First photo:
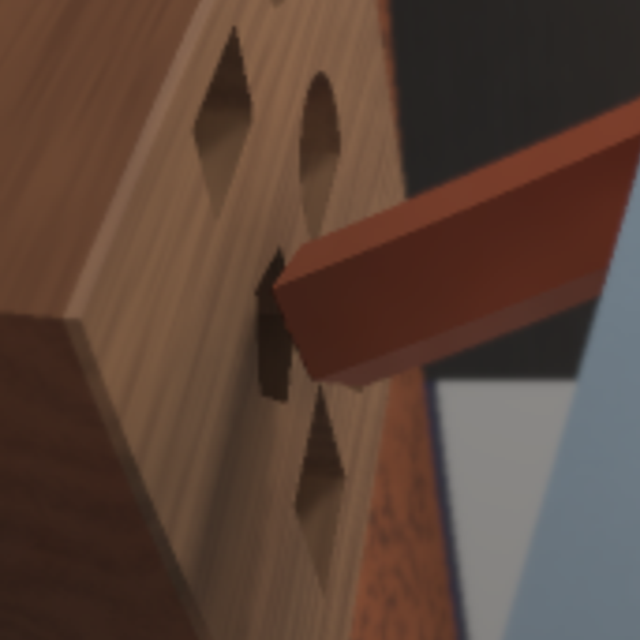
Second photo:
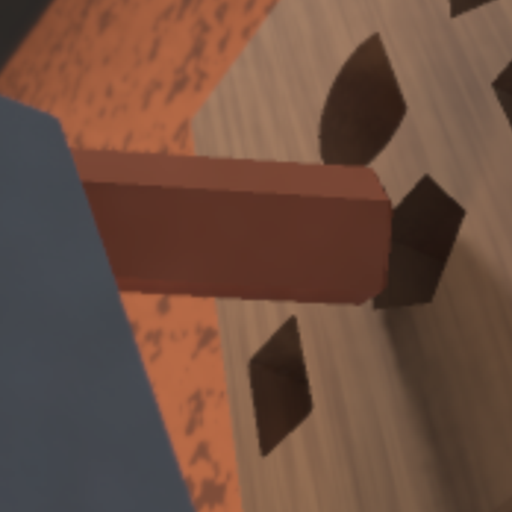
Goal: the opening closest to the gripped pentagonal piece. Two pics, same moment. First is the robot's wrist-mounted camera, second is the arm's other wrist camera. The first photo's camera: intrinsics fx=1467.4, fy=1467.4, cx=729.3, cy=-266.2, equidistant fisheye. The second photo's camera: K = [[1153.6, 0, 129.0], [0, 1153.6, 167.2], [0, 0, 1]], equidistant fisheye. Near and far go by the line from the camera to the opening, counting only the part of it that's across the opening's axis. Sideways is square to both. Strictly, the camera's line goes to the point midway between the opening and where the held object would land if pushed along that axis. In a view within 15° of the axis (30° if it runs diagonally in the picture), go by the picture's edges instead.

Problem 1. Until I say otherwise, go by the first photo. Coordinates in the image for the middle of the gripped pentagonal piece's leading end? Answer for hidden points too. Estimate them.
(315, 323)

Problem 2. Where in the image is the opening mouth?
(276, 329)

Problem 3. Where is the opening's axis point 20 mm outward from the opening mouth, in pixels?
(468, 336)

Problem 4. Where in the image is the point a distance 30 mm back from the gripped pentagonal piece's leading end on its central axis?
(572, 219)

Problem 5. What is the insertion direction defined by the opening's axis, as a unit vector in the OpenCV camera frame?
[-1.00, 0.01, -0.05]

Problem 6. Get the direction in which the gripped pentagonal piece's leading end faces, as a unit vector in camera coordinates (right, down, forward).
[-0.89, 0.44, 0.06]

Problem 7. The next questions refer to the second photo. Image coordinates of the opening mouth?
(412, 245)

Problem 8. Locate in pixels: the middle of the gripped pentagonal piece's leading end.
(377, 239)

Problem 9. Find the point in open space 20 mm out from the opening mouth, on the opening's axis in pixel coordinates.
(271, 185)

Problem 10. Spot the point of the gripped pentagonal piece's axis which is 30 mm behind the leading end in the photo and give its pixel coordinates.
(113, 223)

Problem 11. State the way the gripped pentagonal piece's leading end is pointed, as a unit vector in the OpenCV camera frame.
[1.00, 0.06, 0.02]

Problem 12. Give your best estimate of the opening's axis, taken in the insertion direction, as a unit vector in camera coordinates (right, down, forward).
[0.87, 0.35, 0.34]

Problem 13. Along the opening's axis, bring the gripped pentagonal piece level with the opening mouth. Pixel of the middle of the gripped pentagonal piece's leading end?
(406, 252)

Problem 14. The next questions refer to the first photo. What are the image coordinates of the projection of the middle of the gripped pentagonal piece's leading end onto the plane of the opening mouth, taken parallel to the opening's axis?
(274, 321)

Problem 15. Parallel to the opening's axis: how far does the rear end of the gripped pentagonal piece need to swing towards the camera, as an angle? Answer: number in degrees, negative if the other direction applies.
-17

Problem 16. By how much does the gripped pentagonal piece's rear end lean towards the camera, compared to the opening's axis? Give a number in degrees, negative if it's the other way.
17

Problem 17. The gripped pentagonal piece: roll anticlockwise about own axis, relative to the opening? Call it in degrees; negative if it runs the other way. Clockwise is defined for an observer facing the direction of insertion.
0

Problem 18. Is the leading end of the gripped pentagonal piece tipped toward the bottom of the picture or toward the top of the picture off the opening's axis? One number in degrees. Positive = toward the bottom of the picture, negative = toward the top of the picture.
21

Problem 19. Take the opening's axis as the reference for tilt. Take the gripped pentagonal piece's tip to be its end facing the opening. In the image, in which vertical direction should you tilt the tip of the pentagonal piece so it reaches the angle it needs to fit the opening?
Up

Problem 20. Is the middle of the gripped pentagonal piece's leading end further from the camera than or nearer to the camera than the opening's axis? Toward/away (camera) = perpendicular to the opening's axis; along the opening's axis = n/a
nearer

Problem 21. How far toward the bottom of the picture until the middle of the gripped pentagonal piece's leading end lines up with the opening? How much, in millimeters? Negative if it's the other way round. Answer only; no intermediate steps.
1
